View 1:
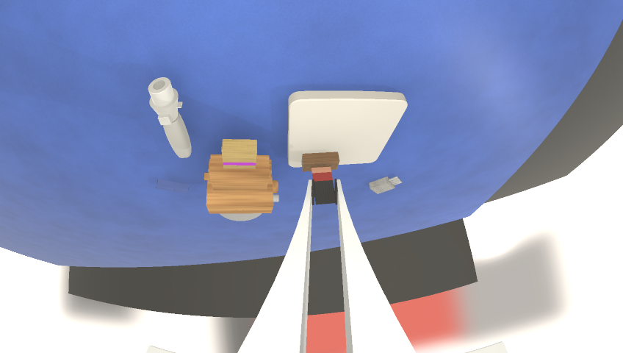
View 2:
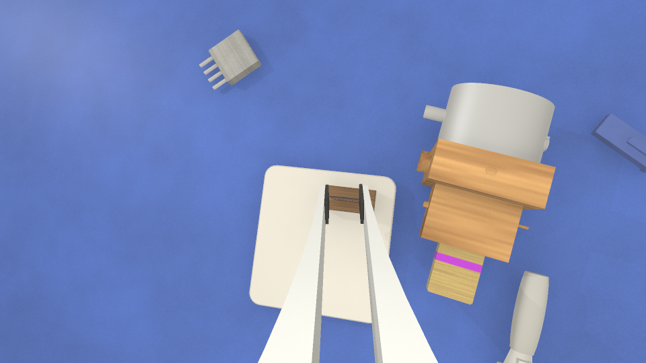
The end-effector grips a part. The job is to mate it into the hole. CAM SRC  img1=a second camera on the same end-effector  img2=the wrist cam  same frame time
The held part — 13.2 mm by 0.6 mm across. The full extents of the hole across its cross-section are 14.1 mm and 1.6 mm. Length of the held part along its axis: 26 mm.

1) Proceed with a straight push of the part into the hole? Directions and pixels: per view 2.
Yes. It's lined up and straight, so guide it straight in.

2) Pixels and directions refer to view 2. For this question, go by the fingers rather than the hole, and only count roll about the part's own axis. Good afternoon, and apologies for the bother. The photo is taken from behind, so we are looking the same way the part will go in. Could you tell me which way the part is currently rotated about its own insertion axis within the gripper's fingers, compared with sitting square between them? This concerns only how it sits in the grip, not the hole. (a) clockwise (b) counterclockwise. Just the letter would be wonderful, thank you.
a

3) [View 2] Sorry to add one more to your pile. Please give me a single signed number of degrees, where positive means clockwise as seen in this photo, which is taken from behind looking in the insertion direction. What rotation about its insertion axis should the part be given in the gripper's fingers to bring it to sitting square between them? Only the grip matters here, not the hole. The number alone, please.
-8
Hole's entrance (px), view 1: [320, 166]
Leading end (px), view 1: [321, 167]
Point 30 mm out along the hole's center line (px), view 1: [326, 209]
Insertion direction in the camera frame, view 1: [-0.12, -0.89, 0.43]
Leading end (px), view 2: [348, 200]
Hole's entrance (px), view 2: [348, 199]
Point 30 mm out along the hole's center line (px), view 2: [340, 197]
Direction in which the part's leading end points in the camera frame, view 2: [0.15, 0.09, 0.98]
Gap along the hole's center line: 1 mm
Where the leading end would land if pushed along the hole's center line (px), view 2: [348, 200]
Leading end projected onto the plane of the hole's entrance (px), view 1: [320, 166]
